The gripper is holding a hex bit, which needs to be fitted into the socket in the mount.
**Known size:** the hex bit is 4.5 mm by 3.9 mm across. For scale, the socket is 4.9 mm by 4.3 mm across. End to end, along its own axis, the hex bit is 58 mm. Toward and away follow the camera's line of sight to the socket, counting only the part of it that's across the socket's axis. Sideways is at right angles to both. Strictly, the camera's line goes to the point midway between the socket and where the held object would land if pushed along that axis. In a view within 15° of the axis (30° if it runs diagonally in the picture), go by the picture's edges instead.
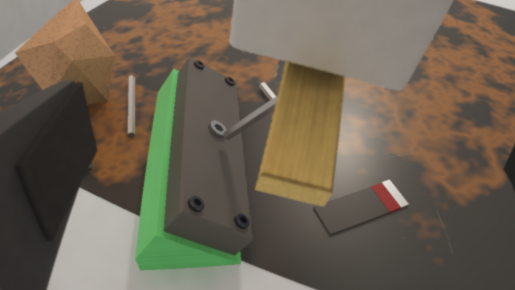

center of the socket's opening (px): (218, 127)
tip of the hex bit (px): (226, 135)
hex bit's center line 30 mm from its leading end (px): (271, 105)
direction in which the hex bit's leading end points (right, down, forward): [-0.57, 0.37, 0.73]
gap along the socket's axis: 3 mm
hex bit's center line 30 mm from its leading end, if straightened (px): (269, 84)
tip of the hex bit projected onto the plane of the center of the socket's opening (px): (223, 139)
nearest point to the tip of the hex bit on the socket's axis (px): (222, 123)
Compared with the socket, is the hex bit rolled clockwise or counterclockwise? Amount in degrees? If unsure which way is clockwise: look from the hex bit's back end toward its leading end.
Hard to tell from this view: somewhere between 43° clockwise and 1° counterclockwise. I'd look again from closer, or from another side.
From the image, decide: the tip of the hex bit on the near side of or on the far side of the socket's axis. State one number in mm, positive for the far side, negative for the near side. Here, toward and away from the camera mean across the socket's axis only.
-5
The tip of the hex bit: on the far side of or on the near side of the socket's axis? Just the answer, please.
near side
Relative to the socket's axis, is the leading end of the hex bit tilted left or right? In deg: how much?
left, 10°
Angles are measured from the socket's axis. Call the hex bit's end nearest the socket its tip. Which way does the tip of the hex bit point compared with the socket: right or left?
Left
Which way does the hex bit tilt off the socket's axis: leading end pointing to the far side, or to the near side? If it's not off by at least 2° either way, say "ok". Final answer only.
far side
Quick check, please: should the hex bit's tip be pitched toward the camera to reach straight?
Yes
